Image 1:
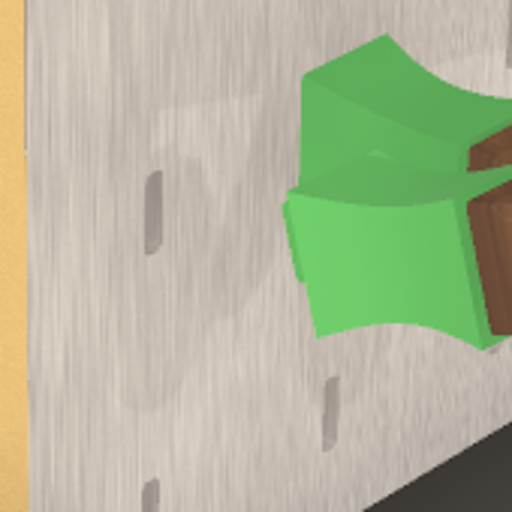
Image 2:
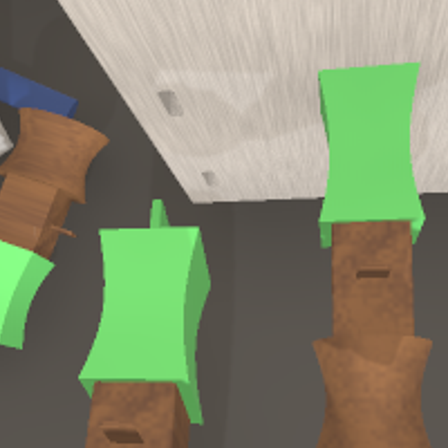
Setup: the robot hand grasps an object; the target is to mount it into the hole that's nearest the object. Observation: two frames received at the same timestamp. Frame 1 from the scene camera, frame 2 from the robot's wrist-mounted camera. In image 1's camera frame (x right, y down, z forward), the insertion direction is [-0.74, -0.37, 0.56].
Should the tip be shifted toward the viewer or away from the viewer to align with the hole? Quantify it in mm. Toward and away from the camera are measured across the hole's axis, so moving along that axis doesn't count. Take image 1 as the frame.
away, 3.5 mm
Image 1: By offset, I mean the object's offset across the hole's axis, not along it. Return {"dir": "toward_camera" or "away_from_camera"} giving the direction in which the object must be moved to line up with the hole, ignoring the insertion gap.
{"dir": "away_from_camera"}
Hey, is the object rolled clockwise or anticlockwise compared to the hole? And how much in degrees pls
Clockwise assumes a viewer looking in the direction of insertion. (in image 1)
clockwise, 3°
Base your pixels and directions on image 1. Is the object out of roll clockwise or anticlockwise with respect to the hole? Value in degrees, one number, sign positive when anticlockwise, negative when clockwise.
-3
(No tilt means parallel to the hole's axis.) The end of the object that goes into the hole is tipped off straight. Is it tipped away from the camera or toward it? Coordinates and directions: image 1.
away
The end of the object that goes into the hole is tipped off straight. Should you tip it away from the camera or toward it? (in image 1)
toward
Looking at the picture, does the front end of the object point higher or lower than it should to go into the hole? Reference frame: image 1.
lower
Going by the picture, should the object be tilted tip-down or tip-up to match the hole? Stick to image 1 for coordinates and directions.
tip-up
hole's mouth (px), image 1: (153, 213)
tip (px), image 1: (293, 241)
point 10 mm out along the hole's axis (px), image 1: (210, 240)
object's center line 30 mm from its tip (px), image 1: (472, 250)
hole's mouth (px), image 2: (171, 104)
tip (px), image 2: (162, 216)
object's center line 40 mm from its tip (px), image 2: (142, 423)
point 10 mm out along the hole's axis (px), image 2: (170, 153)
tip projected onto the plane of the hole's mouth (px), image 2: (165, 91)
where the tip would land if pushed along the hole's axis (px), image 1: (154, 174)
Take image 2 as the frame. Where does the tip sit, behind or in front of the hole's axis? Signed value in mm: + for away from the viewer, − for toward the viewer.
-5.6
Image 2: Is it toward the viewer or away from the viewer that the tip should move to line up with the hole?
away
